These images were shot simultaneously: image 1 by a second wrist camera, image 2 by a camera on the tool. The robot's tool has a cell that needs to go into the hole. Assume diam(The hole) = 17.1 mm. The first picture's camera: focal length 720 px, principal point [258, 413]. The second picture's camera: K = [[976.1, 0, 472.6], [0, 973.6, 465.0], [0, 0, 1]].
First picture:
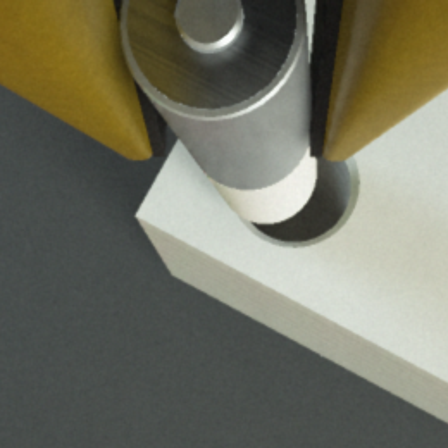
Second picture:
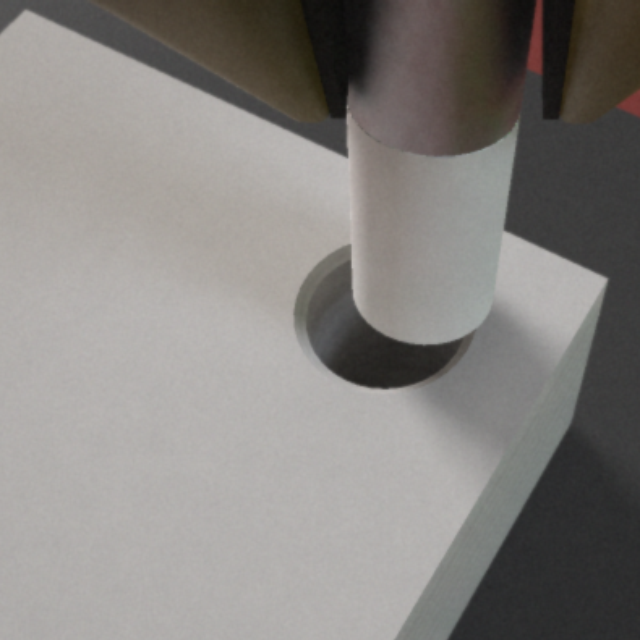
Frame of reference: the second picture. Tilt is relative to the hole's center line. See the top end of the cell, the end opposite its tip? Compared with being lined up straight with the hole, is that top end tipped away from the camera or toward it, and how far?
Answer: Away from the camera, 8.6 degrees.

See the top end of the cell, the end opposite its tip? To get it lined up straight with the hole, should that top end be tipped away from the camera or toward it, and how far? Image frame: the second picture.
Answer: Toward the camera, 8.6 degrees.

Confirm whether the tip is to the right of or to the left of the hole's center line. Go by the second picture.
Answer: right

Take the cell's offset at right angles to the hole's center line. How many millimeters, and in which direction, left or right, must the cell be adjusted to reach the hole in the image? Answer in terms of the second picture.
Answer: 4 mm, left
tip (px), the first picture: [266, 173]
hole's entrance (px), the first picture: [294, 183]
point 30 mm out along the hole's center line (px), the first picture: [298, 79]
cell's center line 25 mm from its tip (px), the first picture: [247, 120]
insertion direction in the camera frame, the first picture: [0.03, 0.06, 1.00]
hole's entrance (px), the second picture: [385, 312]
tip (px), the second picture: [423, 292]
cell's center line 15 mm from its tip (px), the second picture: [429, 178]
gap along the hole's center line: 4 mm
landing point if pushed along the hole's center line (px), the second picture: [424, 313]
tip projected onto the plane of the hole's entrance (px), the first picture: [267, 183]
